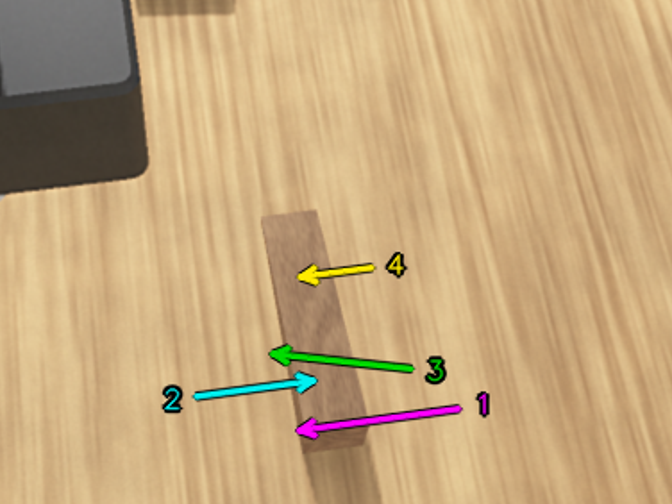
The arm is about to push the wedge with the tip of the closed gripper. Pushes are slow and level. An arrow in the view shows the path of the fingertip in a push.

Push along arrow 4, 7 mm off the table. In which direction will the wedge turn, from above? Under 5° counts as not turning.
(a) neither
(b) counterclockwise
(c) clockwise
b
